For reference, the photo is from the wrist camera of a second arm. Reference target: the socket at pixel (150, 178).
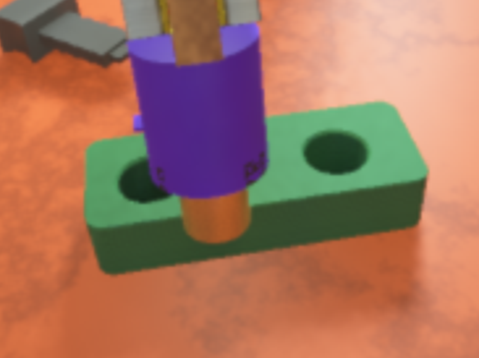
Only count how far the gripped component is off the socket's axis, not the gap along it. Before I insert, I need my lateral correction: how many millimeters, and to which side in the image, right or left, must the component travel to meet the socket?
18.8 mm, left
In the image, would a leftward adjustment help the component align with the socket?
Yes
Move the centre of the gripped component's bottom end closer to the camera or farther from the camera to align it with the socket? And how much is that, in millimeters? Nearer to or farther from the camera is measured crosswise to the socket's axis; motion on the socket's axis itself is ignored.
Farther, 27.9 mm
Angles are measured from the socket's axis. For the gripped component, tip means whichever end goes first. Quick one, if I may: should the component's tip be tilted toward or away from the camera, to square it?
Away
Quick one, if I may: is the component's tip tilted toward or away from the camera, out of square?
Toward
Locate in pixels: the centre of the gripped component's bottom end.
(217, 223)
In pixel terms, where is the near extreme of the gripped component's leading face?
(221, 242)
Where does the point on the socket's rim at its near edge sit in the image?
(152, 200)
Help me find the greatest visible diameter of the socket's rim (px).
66 px
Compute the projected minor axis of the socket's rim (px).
43 px
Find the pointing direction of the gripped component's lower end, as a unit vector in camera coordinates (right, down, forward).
[0.07, 0.83, 0.55]
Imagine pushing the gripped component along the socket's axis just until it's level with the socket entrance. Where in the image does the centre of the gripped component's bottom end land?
(218, 229)
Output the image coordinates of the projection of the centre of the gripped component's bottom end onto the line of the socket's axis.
(149, 172)
